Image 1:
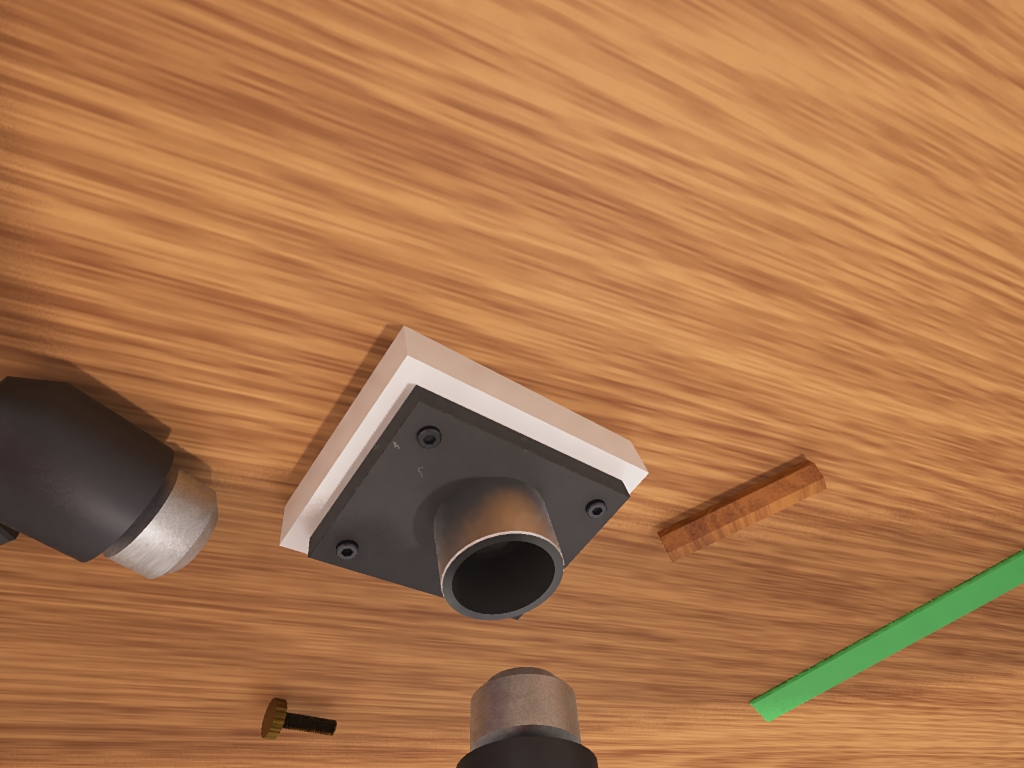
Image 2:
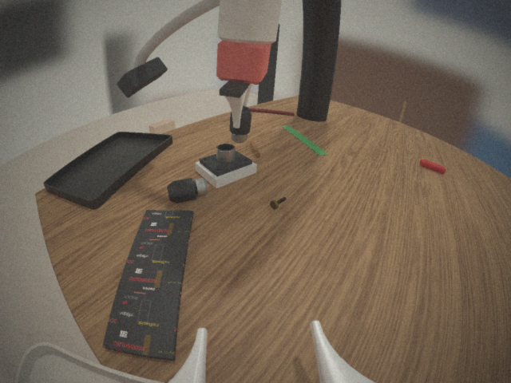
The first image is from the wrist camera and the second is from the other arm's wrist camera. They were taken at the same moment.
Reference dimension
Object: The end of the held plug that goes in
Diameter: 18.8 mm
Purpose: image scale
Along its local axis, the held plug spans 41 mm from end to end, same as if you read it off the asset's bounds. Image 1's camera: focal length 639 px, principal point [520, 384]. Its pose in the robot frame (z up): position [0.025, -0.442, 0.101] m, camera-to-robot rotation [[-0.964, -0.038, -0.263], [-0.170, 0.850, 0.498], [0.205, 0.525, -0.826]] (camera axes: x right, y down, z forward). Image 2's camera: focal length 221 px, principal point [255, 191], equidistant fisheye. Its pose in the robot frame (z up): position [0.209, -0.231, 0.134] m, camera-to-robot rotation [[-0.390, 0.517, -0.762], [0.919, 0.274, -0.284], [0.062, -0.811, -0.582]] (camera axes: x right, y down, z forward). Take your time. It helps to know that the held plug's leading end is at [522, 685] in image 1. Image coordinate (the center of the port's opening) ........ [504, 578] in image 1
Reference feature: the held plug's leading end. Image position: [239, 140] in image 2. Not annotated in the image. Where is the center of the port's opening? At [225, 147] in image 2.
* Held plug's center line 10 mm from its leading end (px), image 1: [525, 743]
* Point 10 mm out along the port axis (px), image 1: [514, 624]
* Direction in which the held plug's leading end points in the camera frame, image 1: [-0.05, -0.60, 0.80]
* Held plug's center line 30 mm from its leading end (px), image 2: [240, 117]
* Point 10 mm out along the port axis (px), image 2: [225, 139]
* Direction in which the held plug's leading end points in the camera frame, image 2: [-0.11, 0.70, 0.71]
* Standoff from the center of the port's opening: 11.1 mm
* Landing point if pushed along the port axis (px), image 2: [238, 148]
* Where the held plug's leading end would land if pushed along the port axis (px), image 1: [510, 634]
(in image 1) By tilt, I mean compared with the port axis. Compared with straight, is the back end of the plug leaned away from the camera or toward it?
Away from the camera
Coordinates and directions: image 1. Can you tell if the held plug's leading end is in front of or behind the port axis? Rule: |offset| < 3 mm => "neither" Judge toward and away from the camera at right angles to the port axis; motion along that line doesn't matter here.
Behind
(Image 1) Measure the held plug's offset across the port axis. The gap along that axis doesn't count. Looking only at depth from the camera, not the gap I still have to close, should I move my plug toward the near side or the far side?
Toward the near side.
